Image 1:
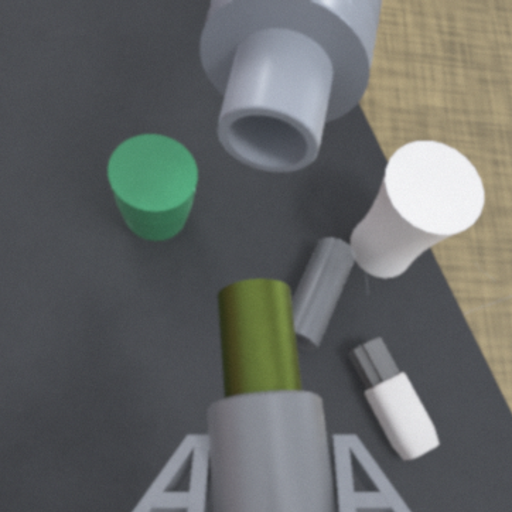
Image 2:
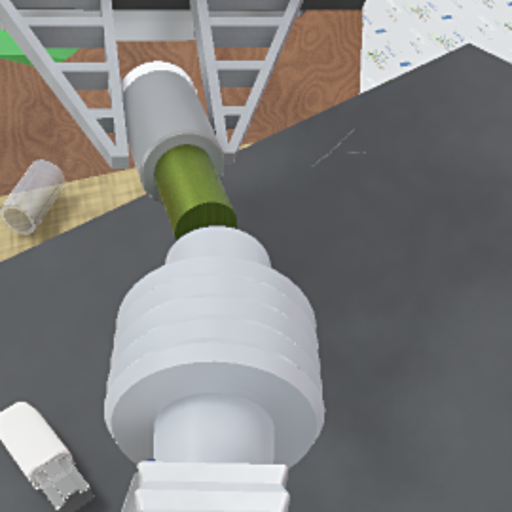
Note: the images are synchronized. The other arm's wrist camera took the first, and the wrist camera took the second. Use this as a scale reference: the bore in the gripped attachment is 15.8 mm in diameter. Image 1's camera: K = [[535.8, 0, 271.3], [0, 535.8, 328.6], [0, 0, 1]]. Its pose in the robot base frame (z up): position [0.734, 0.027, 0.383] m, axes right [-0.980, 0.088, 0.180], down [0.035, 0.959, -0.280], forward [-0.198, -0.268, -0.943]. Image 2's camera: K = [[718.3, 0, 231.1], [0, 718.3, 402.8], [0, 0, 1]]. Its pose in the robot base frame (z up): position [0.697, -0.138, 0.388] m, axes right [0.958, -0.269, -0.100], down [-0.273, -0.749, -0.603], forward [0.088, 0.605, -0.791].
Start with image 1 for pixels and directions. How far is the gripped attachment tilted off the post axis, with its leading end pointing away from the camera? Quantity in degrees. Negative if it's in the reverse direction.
1
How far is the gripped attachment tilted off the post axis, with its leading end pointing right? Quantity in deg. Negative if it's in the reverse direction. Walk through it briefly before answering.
Leading end at x=267, y=142
30 mm back along its center line: x=294, y=21
If it were straight, that would be at x=254, y=23
The difference has a component of 40.2 px right
At about 4.77 px/mm, that's 40.2 / 4.77 = 8.4 mm
Its tail end leans asin(8.4 / 30) = 16° that way, so its leading end points left
Answer: -16
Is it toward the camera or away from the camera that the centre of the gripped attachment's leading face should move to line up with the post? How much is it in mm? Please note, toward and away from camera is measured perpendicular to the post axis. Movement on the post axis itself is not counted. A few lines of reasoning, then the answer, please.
Image 1: leading end at x=267, y=142, post at x=254, y=293
Image 2: leading end at x=218, y=268, post at x=206, y=229
Let g be the gap along the axis, d the offset away from image 1's camera, and s the offset to the right in image 1
s ≈ 5.6 mm
In image 1 it looks 28.8 mm out along the axis: 0.93 g - 0.38 d + 0.01 s = 28.8
In image 2 it looks 7.6 mm out along the axis: 0.67 g + 0.69 d - 0.28 s = 7.6
Solving: g = 26.0 mm, d = -12.0 mm
Answer: Away, 12.0 mm
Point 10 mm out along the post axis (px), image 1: x=249, y=248
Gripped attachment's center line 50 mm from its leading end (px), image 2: x=212, y=493
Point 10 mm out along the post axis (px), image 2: x=218, y=258
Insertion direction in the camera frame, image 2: [-0.27, -0.78, 0.57]
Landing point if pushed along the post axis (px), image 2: x=185, y=185
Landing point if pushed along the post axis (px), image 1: x=281, y=265
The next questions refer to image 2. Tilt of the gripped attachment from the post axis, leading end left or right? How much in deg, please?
Right, 15°
